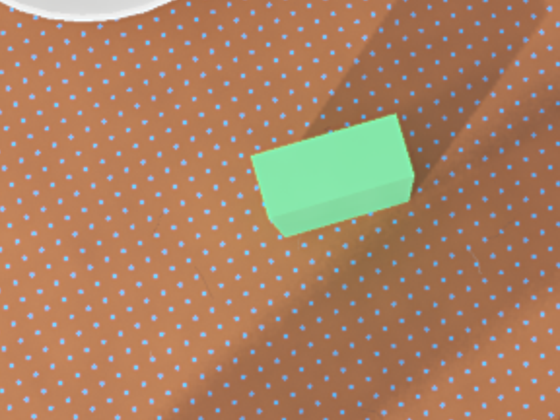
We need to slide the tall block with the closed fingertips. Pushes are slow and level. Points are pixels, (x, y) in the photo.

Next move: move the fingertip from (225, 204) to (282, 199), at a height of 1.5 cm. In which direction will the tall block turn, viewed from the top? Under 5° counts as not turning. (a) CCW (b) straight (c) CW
b
